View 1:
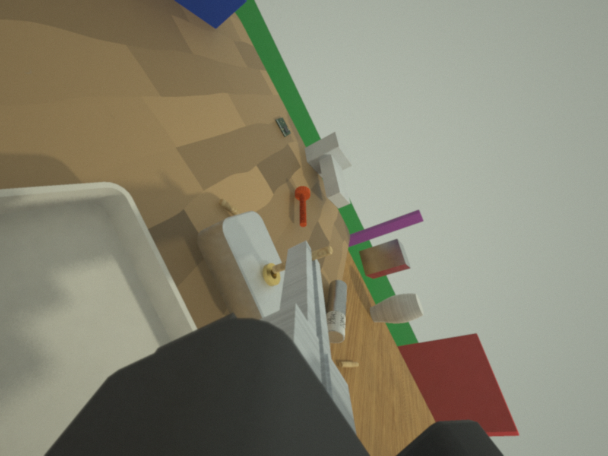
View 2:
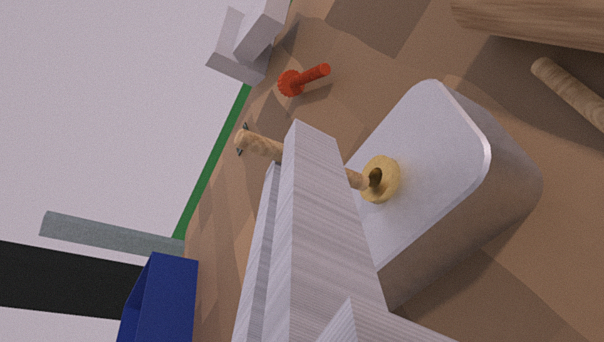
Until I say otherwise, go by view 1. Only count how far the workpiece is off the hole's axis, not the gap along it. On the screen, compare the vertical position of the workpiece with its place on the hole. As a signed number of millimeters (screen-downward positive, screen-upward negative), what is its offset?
-2.6 mm
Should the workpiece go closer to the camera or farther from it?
Farther
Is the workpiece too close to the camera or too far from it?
Too close
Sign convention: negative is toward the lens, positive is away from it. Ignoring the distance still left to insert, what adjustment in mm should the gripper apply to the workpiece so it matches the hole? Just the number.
1.5
